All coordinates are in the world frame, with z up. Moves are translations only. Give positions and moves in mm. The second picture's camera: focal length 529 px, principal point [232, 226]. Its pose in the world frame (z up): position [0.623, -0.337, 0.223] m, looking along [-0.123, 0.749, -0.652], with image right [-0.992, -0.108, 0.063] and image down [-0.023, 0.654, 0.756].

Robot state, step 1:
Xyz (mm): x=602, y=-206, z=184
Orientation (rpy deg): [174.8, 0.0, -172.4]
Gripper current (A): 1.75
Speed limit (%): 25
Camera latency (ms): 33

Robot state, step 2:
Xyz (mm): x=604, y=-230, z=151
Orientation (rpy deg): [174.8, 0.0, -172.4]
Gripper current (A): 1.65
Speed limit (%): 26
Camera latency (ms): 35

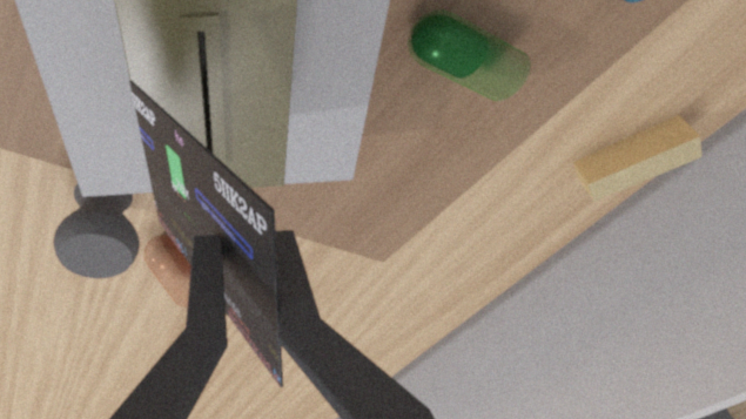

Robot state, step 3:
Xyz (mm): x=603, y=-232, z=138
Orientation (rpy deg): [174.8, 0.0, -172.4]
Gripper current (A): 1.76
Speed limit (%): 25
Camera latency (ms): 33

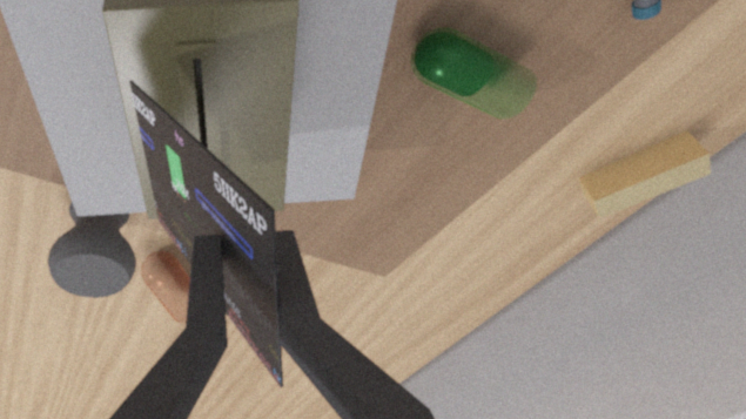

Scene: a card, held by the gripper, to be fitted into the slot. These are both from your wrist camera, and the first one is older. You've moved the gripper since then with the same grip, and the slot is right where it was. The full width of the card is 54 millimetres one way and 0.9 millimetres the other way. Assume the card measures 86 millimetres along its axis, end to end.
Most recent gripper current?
1.76 A
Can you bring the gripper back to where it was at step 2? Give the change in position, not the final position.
x=1, y=2, z=13
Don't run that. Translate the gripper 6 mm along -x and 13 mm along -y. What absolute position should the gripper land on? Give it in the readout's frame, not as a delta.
x=597, y=-245, z=138
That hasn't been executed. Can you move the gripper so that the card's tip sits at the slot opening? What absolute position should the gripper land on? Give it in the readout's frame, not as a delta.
x=584, y=-234, z=124
